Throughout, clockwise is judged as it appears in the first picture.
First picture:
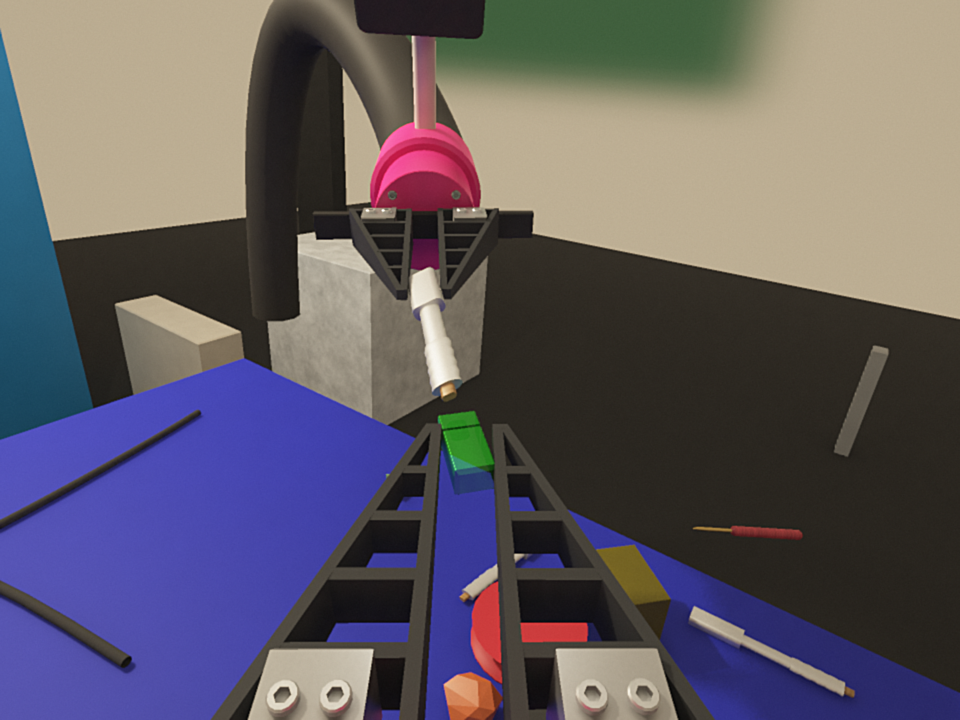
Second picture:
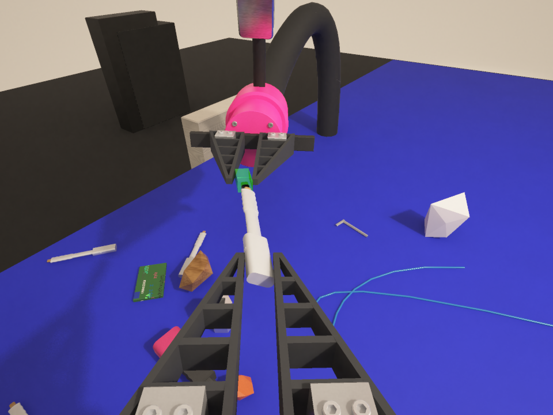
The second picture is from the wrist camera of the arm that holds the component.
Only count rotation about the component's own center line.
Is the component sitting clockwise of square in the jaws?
No
